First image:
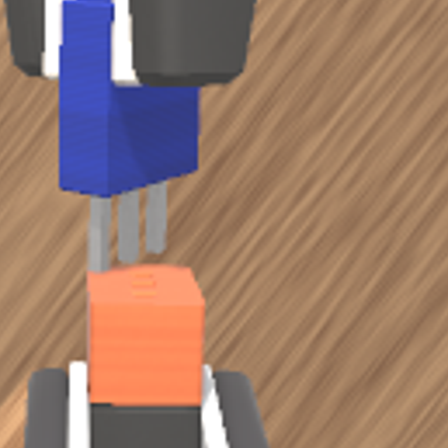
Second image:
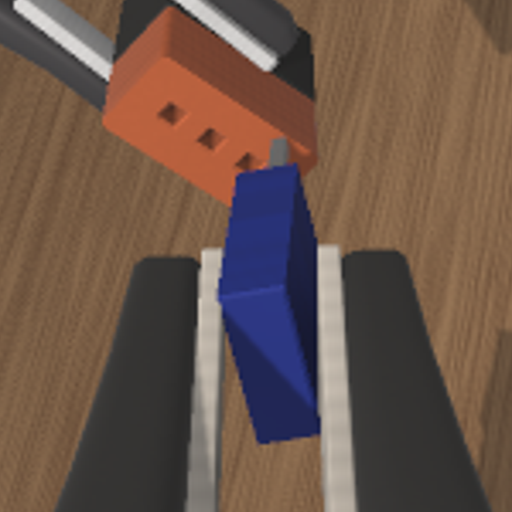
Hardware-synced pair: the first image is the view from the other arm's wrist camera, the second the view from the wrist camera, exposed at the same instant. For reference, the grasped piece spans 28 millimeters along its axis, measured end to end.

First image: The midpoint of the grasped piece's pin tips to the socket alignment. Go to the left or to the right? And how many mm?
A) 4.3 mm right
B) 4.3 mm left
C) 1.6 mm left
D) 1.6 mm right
D
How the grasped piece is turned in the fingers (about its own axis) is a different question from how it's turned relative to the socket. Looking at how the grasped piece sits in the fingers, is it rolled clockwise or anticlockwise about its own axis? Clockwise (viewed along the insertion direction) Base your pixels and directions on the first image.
anticlockwise
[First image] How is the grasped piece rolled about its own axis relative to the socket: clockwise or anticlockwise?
clockwise
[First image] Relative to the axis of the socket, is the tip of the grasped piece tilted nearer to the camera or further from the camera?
further
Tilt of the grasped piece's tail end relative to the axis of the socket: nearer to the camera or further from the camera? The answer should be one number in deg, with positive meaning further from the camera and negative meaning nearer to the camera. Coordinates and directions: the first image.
-6
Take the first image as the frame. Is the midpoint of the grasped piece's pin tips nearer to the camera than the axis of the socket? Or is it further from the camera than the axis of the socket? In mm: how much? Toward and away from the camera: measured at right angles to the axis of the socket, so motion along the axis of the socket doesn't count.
further, 9.7 mm
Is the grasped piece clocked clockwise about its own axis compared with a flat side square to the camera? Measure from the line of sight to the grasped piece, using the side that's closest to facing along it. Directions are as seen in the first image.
yes
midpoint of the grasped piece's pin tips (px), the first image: (127, 260)
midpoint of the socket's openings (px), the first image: (142, 283)
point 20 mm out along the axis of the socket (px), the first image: (147, 81)
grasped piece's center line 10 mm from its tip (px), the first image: (130, 167)
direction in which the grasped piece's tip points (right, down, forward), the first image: [-0.01, 0.96, 0.29]
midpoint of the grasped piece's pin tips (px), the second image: (290, 185)
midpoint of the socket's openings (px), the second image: (211, 141)
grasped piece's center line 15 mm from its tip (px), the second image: (280, 276)
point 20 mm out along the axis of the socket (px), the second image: (204, 274)
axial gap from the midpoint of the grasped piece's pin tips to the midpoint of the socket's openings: 0.7 mm
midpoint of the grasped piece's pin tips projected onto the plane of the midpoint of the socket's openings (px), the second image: (290, 181)
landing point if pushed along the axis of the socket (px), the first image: (127, 266)
